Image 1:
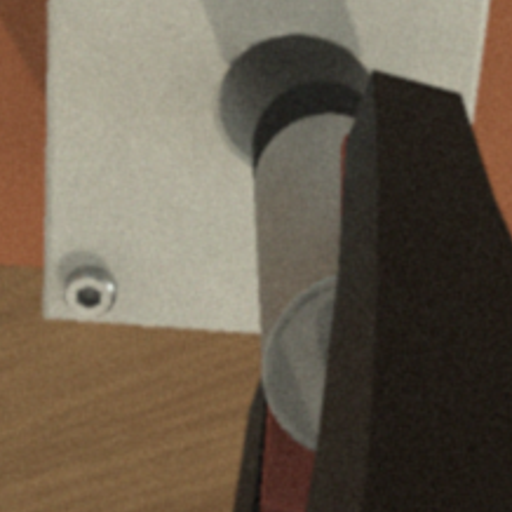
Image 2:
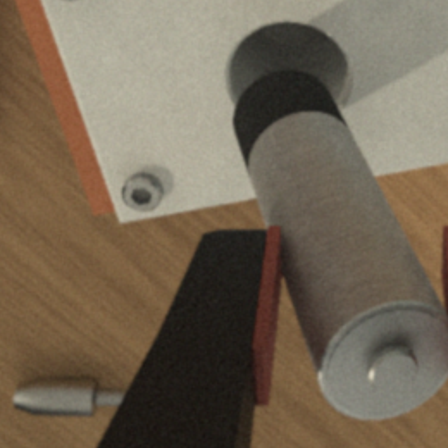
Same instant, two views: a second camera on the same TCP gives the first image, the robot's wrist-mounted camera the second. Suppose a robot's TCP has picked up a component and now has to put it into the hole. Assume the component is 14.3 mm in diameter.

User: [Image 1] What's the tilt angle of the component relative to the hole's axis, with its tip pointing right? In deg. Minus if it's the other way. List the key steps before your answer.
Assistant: Tip at (320, 146)
20 mm back along its center line: (333, 215)
If it were straight, that would be at (316, 268)
The difference has a component of 14.7 px right
At about 10.92 px/mm, that's 14.7 / 10.92 = 1.3 mm
Its back end leans asin(1.3 / 20) = 4° that way, so its tip points left
Answer: -4
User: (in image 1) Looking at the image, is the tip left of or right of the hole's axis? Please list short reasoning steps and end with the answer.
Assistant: Tip at (320, 146), hole at (297, 107)
Gap along the axis ≈ 5.3 mm
Pushed straight in, it lands at (321, 118)
Its miss has a component of 24.2 px right
Scale that way ≈ 9.28 px/mm
Offset = 24.2 / 9.28 = 2.6 mm
Answer: right
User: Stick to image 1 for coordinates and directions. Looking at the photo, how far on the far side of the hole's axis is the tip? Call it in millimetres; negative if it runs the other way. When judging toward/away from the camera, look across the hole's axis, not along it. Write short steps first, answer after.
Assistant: Image 1: tip at (320, 146), hole at (297, 107)
Image 2: tip at (283, 114), hole at (289, 78)
Let g be the gap along the axis, d the offset away from image 1's camera, and s the offset to the right in image 1
s ≈ 2.6 mm
In image 1 it looks 3.8 mm out along the axis: 0.53 g + 0.85 d - 0.01 s = 3.8
In image 2 it looks -0.1 mm across the axis (right is positive): -0.92 d + 0.38 s = -0.1
Solving: g = 5.3 mm, d = 1.2 mm
Answer: 1.2
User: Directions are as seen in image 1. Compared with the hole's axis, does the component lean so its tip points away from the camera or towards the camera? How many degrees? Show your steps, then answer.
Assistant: If it were straight, the component would be seen about 33° from end-on
It's seen about 18° from end-on
Its back end leans 33 - 18 = 15° towards the camera, so its tip points away from the camera
Answer: away, 15°
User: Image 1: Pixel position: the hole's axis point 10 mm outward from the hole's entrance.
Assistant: (294, 160)
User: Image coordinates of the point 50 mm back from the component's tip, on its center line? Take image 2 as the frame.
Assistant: (390, 364)
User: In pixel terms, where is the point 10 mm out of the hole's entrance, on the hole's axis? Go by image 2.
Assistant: (284, 113)
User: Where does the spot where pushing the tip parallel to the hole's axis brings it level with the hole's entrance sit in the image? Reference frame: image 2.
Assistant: (285, 95)
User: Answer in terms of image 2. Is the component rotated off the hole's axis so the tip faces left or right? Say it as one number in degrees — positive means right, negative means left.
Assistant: -16
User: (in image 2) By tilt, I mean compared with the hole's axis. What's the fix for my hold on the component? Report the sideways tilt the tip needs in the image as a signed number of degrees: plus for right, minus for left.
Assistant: 16°
